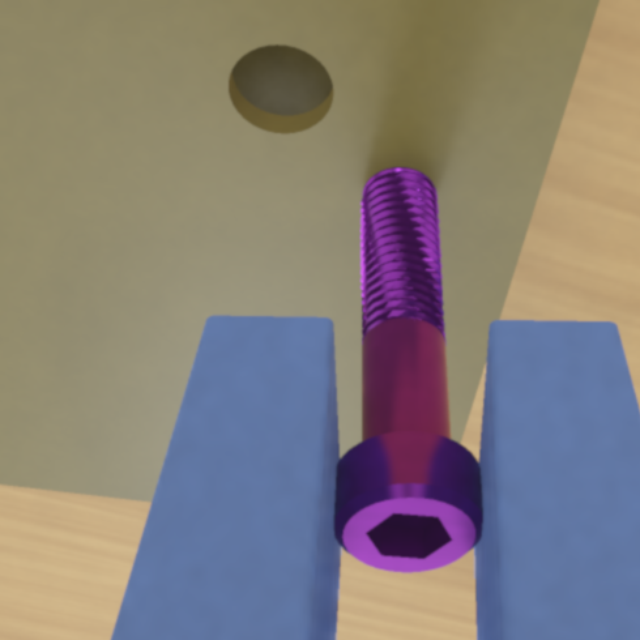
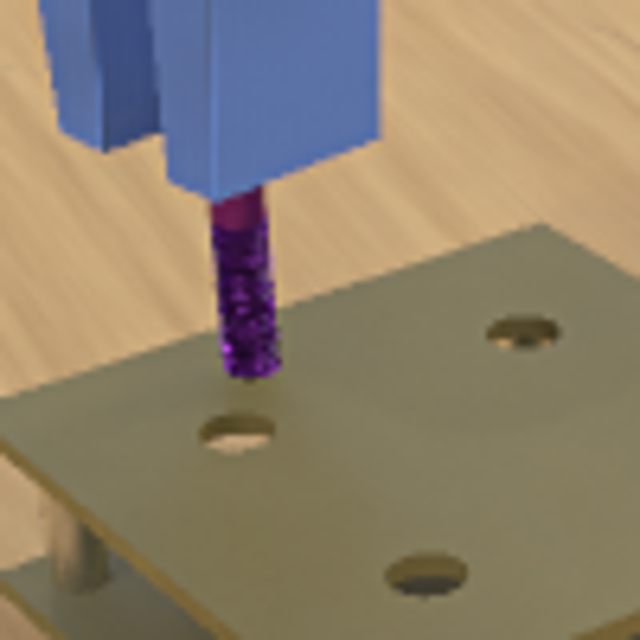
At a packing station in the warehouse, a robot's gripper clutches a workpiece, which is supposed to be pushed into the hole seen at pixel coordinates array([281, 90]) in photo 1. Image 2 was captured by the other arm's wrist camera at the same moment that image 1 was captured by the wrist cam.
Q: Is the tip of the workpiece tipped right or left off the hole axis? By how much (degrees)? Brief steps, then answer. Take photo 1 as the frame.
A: Tip at (399, 194)
20 mm back along its center line: (406, 438)
If it were straight, that would be at (392, 428)
The difference has a component of 15.0 px right
At about 18.51 px/mm, that's 15.0 / 18.51 = 0.8 mm
Its tail end leans asin(0.8 / 20) = 2° that way, so its tip points left
Answer: left, 2°
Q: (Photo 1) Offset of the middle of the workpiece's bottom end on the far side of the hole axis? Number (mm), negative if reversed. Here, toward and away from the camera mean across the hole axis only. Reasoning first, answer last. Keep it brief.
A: Photo 1: tip at (399, 194), hole at (281, 90)
Photo 2: tip at (252, 368), hole at (237, 431)
Let g be the gap along the axis, d the offset away from photo 1's camera, and s the offset to the right in photo 1
s ≈ 7.9 mm
In photo 1 it looks 5.3 mm out along the axis: 0.57 g + 0.82 d - 0.07 s = 5.3
In photo 2 it looks 5.1 mm out along the axis: 0.88 g + 0.25 d + 0.4 s = 5.1
Solving: g = 0.2 mm, d = 7.0 mm
Answer: 7.0
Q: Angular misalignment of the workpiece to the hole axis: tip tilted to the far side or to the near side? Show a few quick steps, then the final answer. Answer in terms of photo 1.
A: If it were straight, the workpiece would be seen about 39° from end-on
It's seen about 41° from end-on
Its tail end leans 41 - 39 = 2° to the far side, so its tip points to the near side
Answer: near side
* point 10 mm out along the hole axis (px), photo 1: (266, 193)
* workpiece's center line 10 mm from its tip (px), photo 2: (241, 256)
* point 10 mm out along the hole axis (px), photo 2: (225, 319)
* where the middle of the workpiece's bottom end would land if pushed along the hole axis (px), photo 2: (252, 371)
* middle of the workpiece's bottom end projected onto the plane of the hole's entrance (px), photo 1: (399, 191)
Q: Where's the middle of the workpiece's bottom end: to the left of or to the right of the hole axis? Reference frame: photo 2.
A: right
